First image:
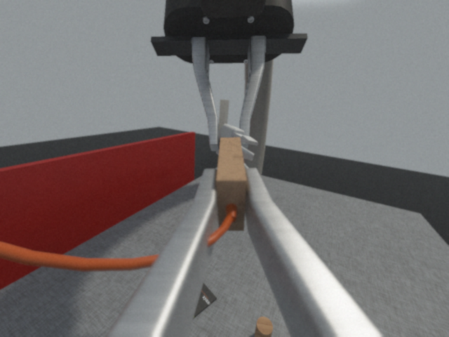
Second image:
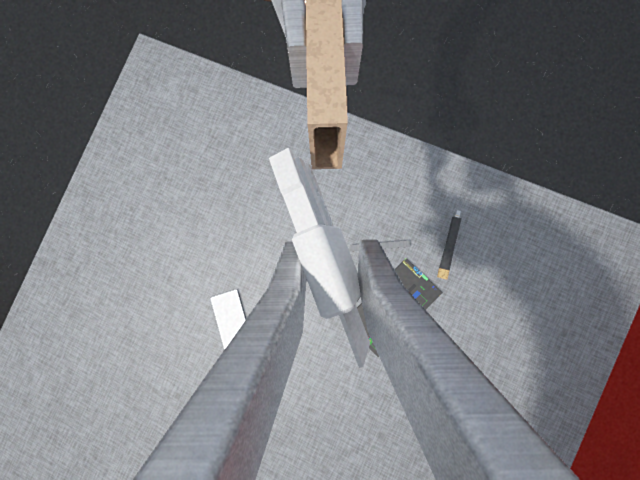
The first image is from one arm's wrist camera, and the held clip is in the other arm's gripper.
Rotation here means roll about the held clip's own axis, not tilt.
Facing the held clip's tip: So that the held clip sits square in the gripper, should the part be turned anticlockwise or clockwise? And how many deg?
17.0° anticlockwise
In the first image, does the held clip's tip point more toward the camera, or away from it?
toward
